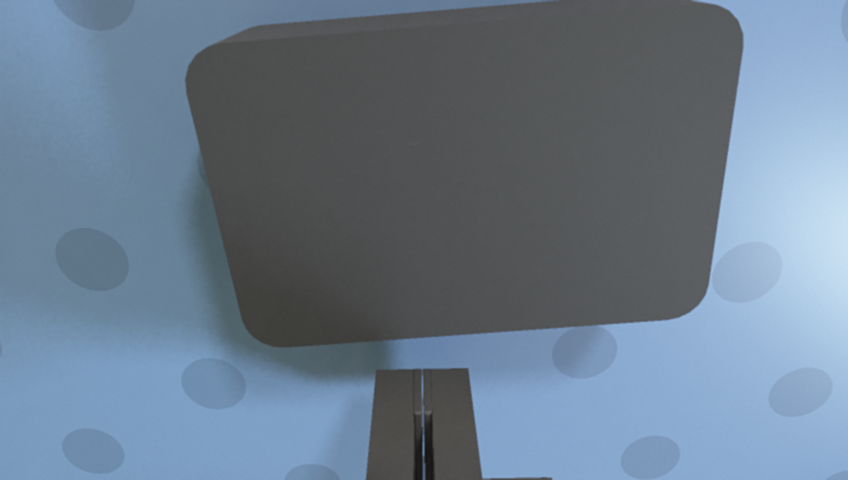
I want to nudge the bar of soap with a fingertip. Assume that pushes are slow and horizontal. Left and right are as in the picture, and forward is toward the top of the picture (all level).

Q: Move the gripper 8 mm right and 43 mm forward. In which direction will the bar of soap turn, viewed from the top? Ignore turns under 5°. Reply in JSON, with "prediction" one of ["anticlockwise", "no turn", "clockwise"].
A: {"prediction": "no turn"}

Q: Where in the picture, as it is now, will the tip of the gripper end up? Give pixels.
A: (460, 236)

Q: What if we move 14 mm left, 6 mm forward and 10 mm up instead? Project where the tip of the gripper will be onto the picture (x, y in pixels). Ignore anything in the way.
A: (356, 417)

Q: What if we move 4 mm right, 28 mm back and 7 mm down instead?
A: (439, 476)
